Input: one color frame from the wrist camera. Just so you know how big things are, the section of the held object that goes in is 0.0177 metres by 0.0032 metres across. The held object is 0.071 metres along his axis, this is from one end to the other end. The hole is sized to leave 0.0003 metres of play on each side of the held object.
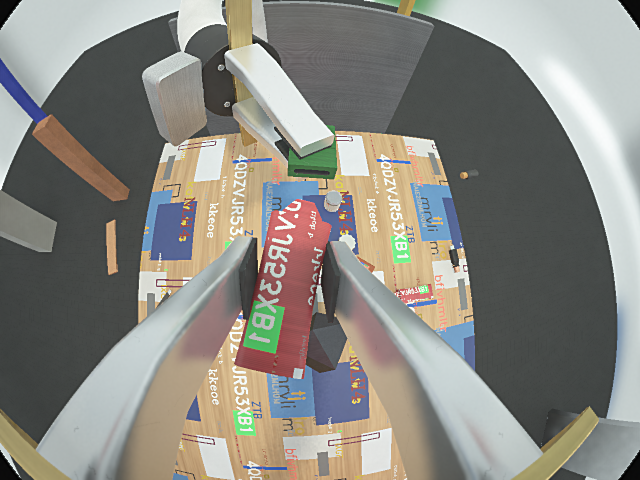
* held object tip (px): [305, 201]
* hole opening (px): [311, 172]
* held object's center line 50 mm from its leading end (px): [279, 315]
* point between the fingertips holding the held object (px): [290, 261]
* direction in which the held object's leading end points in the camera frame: [0.17, -0.91, 0.38]
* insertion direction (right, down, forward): [0.00, -0.93, 0.37]
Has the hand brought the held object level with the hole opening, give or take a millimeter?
no
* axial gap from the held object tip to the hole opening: 20.1 mm
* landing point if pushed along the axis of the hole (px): [306, 166]
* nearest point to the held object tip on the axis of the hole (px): [311, 206]
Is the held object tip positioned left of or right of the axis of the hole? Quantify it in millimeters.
left, 2.7 mm
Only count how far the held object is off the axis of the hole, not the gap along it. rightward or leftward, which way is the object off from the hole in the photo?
leftward
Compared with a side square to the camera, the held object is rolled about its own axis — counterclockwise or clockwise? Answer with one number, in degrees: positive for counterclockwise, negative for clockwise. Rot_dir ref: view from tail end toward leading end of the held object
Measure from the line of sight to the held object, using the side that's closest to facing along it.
-1
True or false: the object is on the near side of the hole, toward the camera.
True
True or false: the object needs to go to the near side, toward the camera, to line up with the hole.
False
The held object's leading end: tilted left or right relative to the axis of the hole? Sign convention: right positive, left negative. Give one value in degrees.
10
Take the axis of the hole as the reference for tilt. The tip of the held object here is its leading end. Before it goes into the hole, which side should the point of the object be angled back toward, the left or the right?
It should be angled back toward the left.
